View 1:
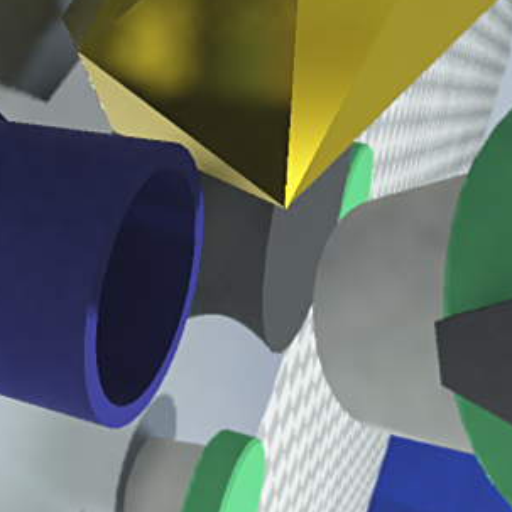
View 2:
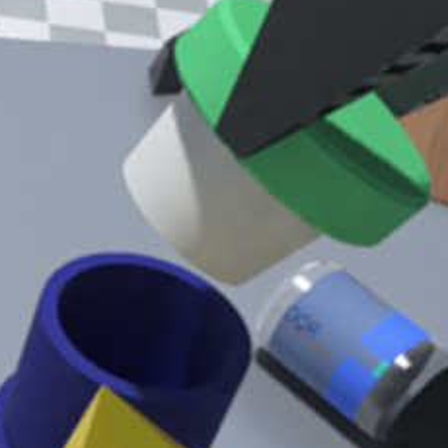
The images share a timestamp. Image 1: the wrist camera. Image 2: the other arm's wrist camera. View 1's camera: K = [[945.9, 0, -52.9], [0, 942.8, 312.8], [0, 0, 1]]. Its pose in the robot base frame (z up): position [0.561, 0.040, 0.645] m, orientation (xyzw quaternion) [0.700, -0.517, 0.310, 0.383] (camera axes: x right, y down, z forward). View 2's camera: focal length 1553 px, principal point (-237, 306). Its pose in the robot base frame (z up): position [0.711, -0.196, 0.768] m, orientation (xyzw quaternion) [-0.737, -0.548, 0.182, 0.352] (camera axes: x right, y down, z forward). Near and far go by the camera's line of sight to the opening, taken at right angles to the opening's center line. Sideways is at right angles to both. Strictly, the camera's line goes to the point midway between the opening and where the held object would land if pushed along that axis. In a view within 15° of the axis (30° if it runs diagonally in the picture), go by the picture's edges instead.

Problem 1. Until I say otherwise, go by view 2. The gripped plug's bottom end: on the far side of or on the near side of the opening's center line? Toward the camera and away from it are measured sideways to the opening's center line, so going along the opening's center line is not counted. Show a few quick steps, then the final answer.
View 2: leading end at (187, 219), opening at (145, 324)
View 1: leading end at (386, 314), opening at (149, 288)
Let g be the gap along the axis, d the offset away from view 2's camera, and s the offset to the right in view 2
s ≈ -0.1 mm
In view 2 it looks 16.1 mm out along the axis: 0.76 g + 0.65 d = 16.1
In view 1 it looks 24.2 mm out along the axis: 0.94 g - 0.26 d - 0.21 s = 24.2
Solving: g = 24.6 mm, d = -4.0 mm
Final answer: Near side
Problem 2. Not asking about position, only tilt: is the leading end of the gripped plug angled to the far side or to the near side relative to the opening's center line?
Near side
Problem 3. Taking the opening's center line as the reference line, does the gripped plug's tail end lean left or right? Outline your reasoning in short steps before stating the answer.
Leading end at (187, 219)
10 mm back along its center line: (239, 173)
If it were straight, that would be at (209, 164)
The difference has a component of 31.4 px right
At about 7.41 px/mm, that's 31.4 / 7.41 = 4.2 mm
Its tail end leans asin(4.2 / 10) = 25° that way, so its leading end points left
Final answer: Right
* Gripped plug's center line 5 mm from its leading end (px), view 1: (432, 313)
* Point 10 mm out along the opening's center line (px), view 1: (235, 306)
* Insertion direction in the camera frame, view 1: [-0.83, -0.22, 0.52]
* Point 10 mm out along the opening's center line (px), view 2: (164, 277)
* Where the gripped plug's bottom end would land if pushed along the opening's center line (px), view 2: (138, 339)
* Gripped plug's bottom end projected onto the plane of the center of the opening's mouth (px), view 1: (164, 269)
